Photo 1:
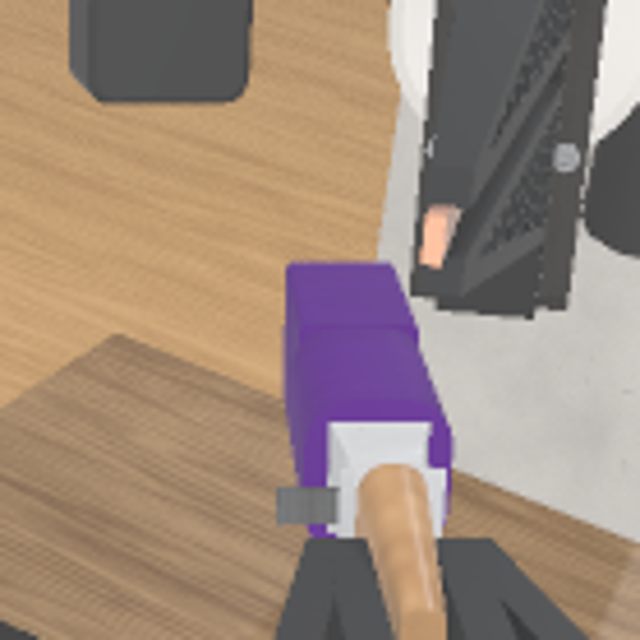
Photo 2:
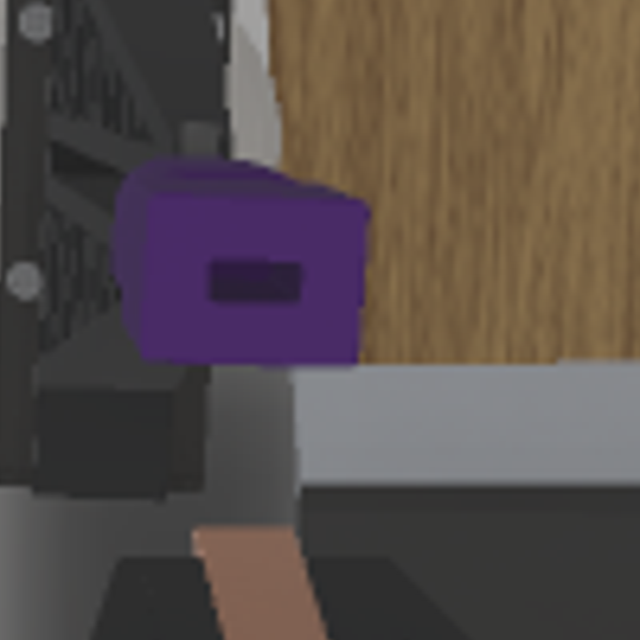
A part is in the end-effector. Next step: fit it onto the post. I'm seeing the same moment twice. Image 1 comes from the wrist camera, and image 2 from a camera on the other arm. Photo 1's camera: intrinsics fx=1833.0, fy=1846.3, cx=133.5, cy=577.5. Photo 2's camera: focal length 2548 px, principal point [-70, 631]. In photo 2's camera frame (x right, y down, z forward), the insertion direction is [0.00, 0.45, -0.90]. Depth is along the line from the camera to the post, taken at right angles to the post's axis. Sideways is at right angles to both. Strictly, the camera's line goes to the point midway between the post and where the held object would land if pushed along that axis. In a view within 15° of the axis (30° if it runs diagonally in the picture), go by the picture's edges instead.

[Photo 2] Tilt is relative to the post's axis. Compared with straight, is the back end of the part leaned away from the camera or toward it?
Away from the camera
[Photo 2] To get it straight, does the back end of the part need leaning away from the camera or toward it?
Toward the camera
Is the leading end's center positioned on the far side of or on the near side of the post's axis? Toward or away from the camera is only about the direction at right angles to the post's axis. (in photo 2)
near side
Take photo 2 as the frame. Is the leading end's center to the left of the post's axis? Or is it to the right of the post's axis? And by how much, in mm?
right, 5 mm
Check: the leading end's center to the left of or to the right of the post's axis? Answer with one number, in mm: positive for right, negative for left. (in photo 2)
5
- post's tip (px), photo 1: [433, 240]
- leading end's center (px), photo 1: [337, 329]
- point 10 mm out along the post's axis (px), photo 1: [424, 263]
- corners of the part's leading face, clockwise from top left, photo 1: [285, 261], [394, 261], [387, 395], [282, 396]
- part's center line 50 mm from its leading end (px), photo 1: [392, 535]
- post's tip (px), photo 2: [243, 547]
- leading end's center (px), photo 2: [254, 282]
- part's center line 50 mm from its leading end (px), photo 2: [189, 226]
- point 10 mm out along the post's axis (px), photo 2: [224, 478]
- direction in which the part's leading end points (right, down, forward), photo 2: [-0.01, 0.23, -0.97]
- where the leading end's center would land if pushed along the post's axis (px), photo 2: [308, 434]
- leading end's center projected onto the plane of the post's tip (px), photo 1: [370, 263]
